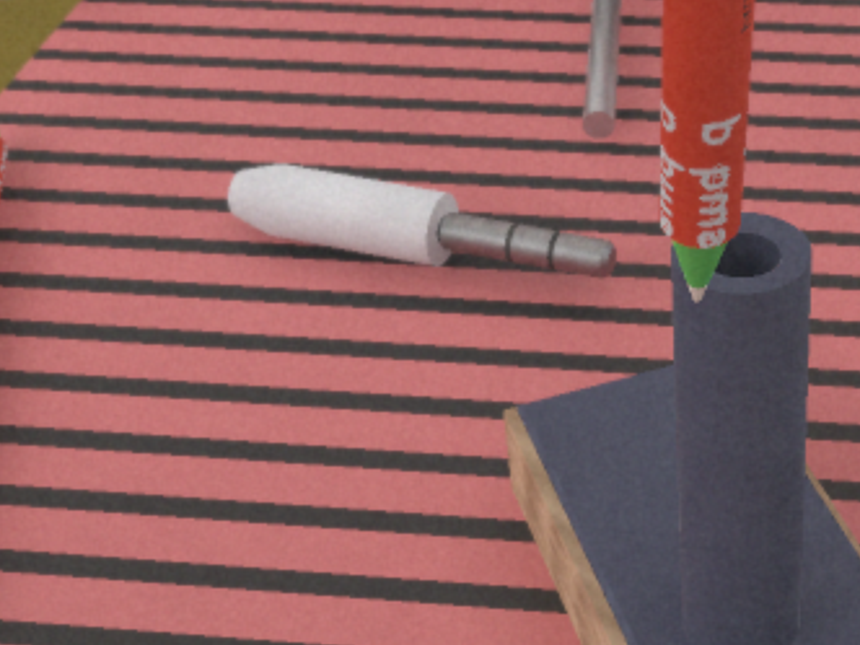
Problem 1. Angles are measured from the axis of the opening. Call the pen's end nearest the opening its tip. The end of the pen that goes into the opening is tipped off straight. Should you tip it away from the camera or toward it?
toward

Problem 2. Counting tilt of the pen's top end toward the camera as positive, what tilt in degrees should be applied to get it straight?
-10°

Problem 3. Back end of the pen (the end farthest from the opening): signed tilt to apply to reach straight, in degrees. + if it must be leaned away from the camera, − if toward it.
10°

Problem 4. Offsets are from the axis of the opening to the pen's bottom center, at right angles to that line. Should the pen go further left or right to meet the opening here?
right

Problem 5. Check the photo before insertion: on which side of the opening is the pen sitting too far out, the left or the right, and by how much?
The left, 4 mm

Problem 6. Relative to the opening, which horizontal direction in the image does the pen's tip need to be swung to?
Right

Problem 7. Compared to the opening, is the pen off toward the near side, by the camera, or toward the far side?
Toward the near side, 11 mm.
